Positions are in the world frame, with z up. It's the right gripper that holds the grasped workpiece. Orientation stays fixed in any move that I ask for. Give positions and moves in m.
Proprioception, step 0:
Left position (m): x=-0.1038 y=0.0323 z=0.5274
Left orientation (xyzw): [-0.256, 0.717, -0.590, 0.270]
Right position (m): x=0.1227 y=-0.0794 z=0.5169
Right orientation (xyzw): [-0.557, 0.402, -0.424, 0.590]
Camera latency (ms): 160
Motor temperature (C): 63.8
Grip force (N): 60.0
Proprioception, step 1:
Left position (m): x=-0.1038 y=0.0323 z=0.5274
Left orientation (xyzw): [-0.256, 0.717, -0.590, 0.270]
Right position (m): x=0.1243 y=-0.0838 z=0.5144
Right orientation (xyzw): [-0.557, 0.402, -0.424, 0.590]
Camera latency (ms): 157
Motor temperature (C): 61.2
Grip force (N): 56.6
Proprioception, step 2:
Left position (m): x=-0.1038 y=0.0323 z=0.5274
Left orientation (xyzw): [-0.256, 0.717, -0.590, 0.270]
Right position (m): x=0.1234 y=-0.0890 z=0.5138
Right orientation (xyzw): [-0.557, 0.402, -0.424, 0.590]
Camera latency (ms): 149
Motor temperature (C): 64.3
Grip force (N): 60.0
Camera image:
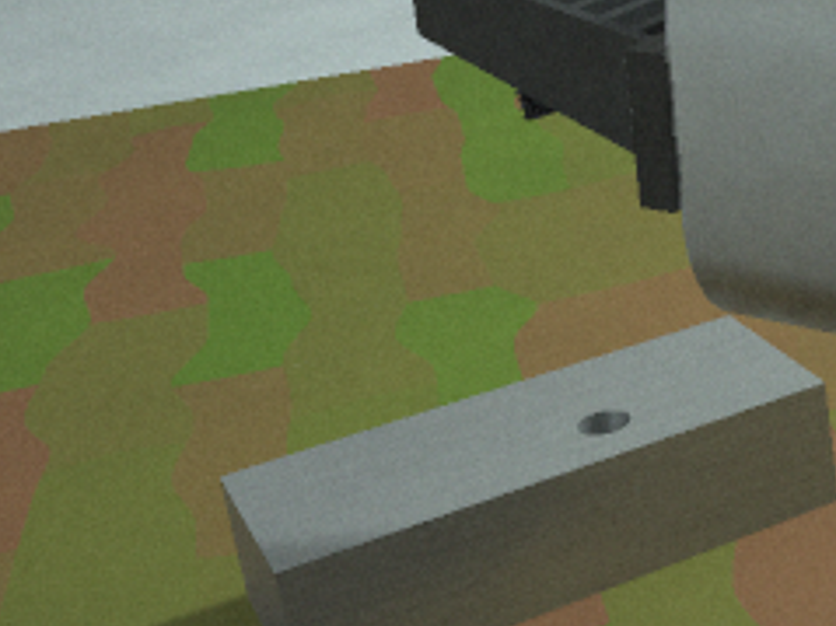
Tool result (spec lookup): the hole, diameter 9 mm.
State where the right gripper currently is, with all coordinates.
x=0.1234 y=-0.0890 z=0.5138

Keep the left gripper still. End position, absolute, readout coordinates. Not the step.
x=-0.1038 y=0.0323 z=0.5274
